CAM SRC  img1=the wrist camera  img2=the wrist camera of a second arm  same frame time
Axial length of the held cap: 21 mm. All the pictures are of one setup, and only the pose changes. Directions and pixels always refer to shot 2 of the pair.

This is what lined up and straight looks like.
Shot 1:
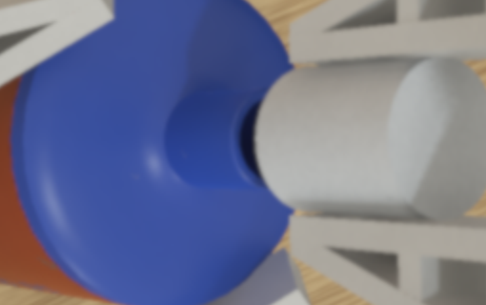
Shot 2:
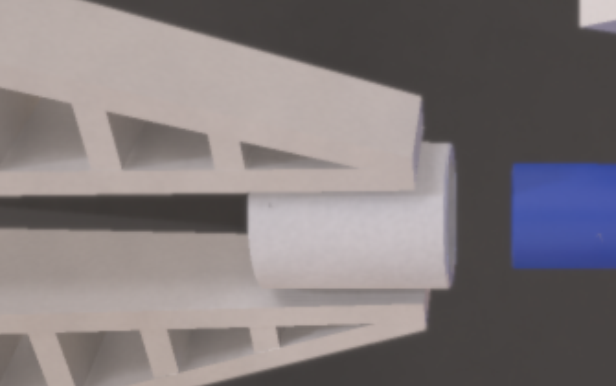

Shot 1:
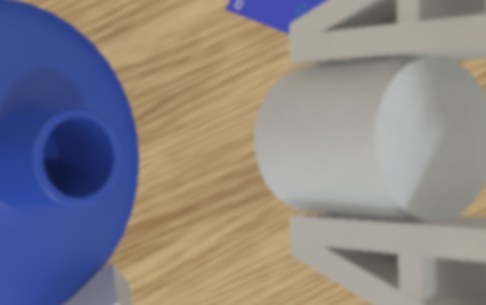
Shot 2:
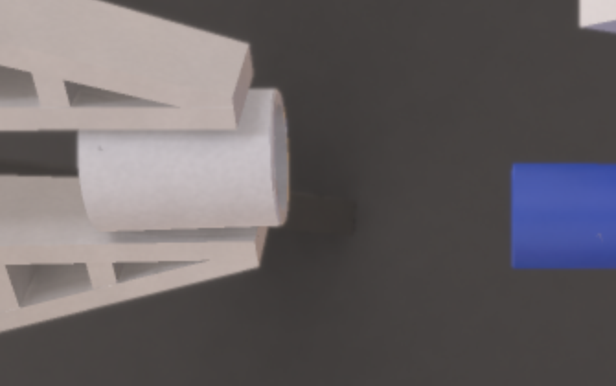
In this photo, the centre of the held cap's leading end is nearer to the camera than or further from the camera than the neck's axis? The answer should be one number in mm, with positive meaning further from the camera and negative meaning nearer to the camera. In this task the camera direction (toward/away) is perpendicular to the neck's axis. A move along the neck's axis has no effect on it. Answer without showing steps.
11

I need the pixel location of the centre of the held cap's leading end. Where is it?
(281, 157)

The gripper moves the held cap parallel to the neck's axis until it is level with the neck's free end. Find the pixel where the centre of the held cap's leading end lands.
(514, 159)

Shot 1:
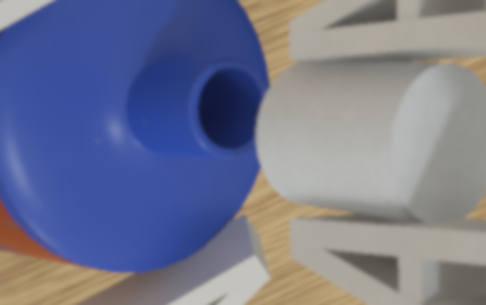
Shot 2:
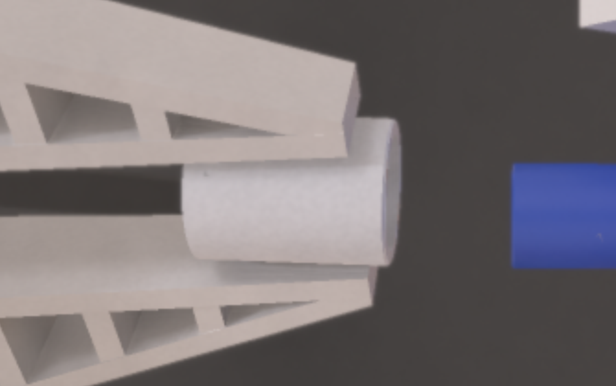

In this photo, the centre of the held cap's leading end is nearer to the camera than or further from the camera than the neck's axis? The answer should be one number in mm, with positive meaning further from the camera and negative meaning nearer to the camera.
-1

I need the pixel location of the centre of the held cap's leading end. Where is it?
(393, 192)

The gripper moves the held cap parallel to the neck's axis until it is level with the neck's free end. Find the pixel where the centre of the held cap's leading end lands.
(512, 193)

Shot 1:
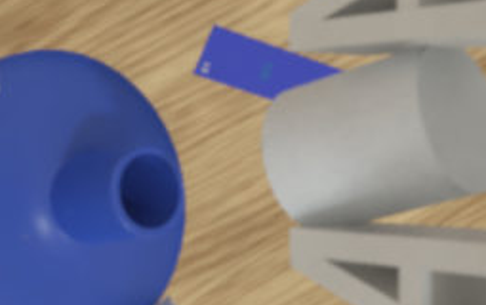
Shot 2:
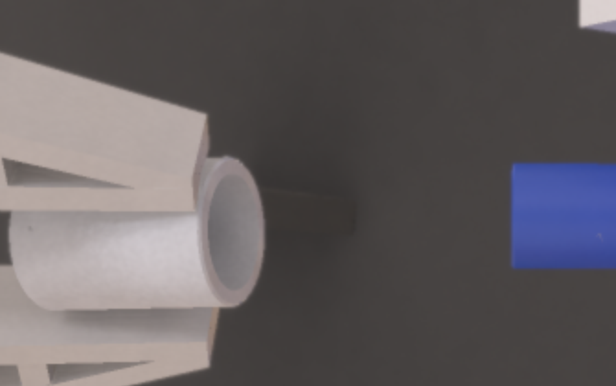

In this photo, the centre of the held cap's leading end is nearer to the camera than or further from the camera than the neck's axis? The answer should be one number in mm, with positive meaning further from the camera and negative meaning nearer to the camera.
-1

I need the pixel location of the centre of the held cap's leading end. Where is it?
(234, 231)

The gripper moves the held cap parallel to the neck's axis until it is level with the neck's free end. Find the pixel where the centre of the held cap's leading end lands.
(512, 232)
